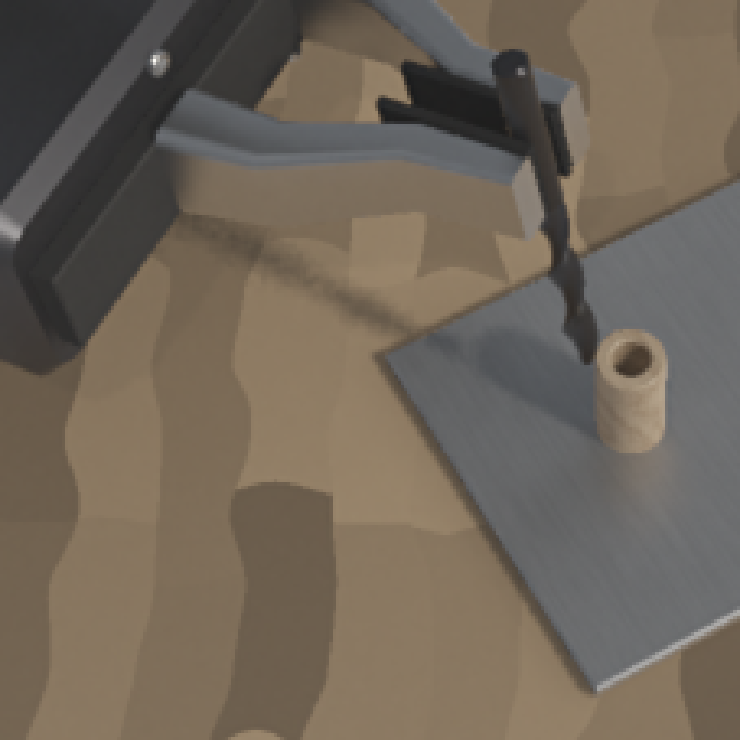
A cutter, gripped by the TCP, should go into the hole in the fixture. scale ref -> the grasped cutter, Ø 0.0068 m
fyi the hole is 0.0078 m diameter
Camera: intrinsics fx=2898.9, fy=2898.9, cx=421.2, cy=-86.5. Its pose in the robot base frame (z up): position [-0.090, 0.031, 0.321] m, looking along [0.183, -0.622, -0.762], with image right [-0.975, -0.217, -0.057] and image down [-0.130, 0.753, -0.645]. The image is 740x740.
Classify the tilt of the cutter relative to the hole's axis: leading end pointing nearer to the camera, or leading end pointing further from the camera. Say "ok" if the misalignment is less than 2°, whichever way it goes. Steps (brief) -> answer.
Leading end at (585, 351)
50 mm back along its center line: (544, 193)
If it were straight, that would be at (581, 204)
The difference has a component of 12.7 px further from the camera
At about 4.58 px/mm, that's 12.7 / 4.58 = 2.8 mm
Its tail end leans asin(2.8 / 50) = 3° that way, so its leading end points nearer to the camera
Answer: nearer

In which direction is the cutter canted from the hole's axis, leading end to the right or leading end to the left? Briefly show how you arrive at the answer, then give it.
Leading end at (585, 351)
50 mm back along its center line: (544, 193)
If it were straight, that would be at (581, 204)
The difference has a component of 37.4 px to the left
At about 5.54 px/mm, that's 37.4 / 5.54 = 6.8 mm
Its tail end leans asin(6.8 / 50) = 8° that way, so its leading end points to the right
Answer: right

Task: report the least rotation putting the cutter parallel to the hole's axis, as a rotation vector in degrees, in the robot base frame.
[-2, -8, 0]

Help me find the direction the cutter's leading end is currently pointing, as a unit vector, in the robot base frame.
[-0.14, 0.03, -0.99]

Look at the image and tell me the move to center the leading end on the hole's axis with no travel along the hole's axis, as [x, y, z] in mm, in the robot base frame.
[-8.6, -1.0, 0.0]

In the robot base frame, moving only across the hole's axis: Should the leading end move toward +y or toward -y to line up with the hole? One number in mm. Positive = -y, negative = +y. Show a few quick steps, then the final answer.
Move to the right ≈ 8.6 mm, along [-0.98, -0.19, 0.00]
Move further from the camera ≈ -0.7 mm, along [0.19, -0.98, 0.00]
y: 8.6 × -0.19 + -0.7 × -0.98 = -0.9 mm
Answer: +0.9
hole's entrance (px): (630, 358)
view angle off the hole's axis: 32°
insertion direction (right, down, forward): [0.06, 0.65, 0.76]
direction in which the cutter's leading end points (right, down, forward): [0.19, 0.68, 0.71]
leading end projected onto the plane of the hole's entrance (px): (585, 355)
